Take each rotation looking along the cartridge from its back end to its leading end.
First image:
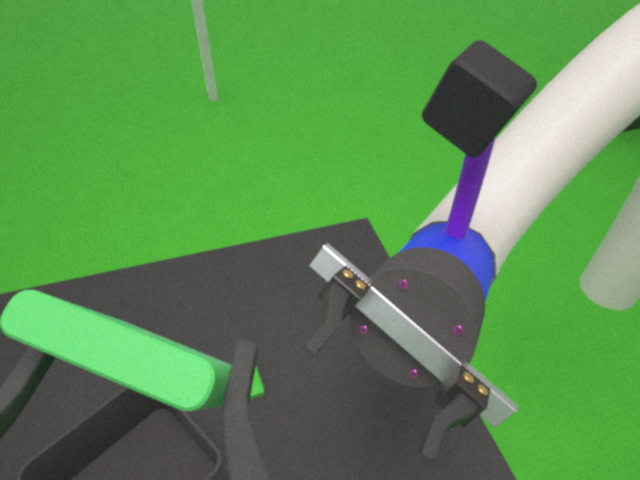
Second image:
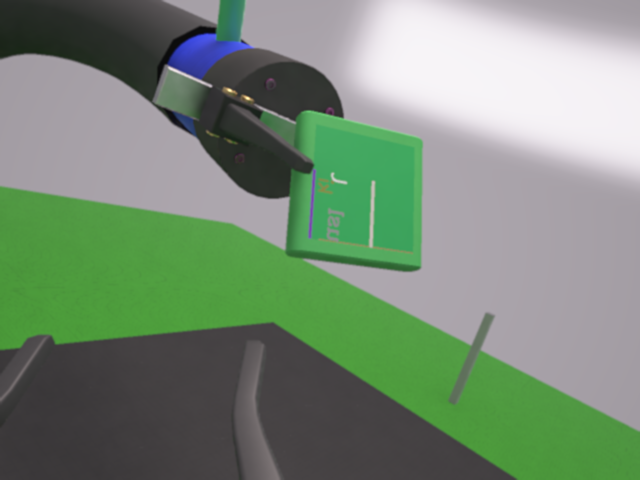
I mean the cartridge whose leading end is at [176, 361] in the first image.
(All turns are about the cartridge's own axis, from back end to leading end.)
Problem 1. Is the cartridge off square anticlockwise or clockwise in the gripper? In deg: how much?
clockwise, 19°
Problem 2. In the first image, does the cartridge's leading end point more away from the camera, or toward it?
away
